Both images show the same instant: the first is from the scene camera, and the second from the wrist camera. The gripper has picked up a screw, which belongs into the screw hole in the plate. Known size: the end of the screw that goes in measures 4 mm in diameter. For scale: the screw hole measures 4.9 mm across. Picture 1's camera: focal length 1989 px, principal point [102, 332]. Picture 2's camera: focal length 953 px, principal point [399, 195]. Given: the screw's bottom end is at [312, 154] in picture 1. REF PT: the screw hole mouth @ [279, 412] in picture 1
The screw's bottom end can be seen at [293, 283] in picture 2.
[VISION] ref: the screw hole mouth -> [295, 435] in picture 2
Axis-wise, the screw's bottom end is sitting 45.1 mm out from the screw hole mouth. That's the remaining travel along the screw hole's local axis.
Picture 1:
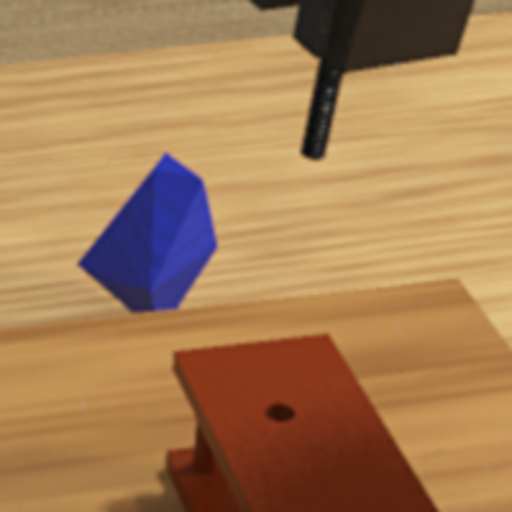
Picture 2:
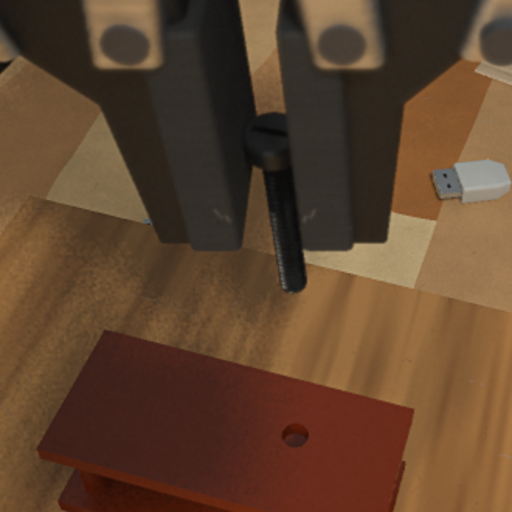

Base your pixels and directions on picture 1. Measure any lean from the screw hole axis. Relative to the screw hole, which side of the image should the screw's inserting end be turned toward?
Right

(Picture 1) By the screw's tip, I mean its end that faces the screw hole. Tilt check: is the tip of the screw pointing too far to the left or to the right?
left

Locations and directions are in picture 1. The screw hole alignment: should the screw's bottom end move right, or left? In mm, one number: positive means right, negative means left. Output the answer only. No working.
-0.6

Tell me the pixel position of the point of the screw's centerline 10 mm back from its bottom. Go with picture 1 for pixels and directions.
[325, 93]

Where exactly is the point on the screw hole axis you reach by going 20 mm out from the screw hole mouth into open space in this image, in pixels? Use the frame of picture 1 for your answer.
[291, 304]

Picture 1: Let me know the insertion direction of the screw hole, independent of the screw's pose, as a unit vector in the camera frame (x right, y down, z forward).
[-0.04, 0.83, 0.56]

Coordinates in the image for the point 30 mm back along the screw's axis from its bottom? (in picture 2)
[273, 140]

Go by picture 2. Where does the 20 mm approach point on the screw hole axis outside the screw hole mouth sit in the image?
[294, 374]

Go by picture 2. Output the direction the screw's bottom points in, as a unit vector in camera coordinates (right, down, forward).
[0.00, 0.65, 0.76]

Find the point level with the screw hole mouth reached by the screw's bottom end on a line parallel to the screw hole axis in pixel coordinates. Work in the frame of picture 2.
[294, 439]

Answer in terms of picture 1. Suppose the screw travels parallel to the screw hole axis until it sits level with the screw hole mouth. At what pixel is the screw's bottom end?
[284, 411]
